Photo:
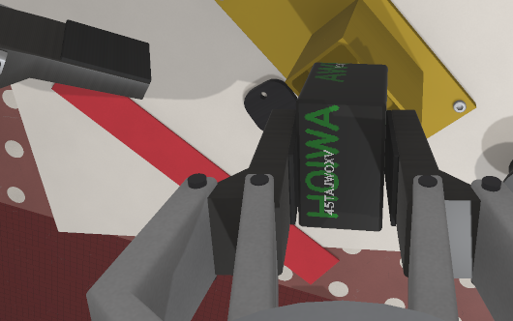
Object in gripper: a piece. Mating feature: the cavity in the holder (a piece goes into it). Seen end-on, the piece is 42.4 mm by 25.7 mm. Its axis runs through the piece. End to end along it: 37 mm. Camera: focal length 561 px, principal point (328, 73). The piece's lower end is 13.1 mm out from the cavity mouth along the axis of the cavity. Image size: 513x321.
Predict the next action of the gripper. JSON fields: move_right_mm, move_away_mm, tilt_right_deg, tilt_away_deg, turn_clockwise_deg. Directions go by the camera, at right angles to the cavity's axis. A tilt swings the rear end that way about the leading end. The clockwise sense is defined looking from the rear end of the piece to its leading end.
{"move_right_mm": -0.4, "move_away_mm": 1.1, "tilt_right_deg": -2, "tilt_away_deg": 6, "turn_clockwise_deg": -40}
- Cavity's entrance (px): (352, 105)
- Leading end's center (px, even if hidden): (349, 119)
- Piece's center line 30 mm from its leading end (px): (342, 158)
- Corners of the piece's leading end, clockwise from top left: (316, 64), (385, 66), (381, 172), (317, 168)
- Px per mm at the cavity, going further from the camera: 2.3
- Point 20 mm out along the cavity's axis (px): (345, 131)
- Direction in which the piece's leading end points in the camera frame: [0.12, -0.32, 0.94]
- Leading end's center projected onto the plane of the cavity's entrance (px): (354, 103)
